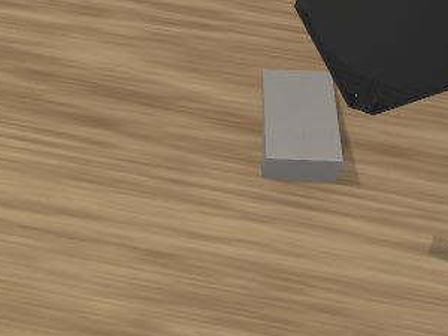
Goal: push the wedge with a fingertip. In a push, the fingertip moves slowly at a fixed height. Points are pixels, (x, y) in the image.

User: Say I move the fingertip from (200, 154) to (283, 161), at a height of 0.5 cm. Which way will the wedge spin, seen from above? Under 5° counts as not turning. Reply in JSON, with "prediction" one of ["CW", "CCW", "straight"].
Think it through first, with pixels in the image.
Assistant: In the image, it goes mostly right.
The center of mass is at (299, 132).
The push's line passes below the center of mass.
Pushing right, below the center of mass, turns it counterclockwise.
Answer: {"prediction": "CCW"}
